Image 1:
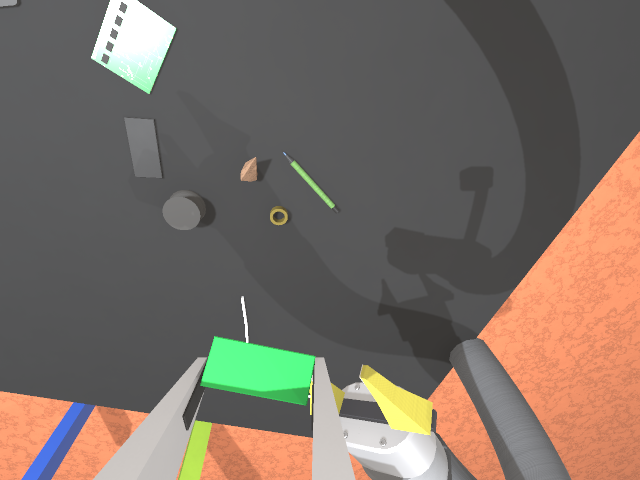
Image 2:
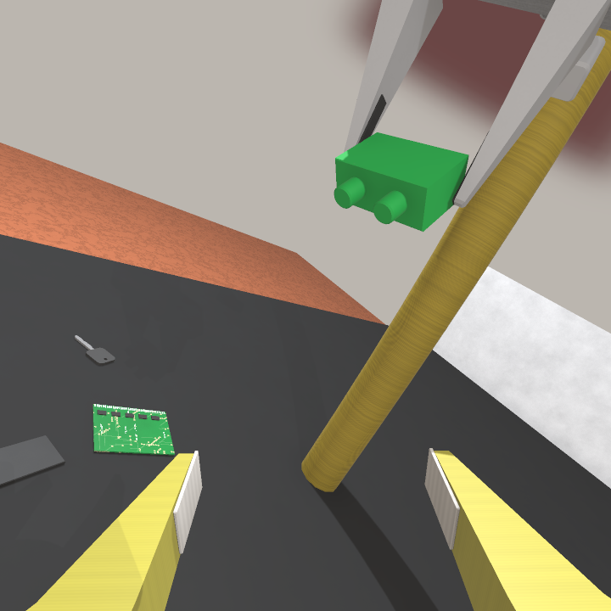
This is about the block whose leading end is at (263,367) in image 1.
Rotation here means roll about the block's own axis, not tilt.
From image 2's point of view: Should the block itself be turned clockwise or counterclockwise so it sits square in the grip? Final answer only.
clockwise

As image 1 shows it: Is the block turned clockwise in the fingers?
yes
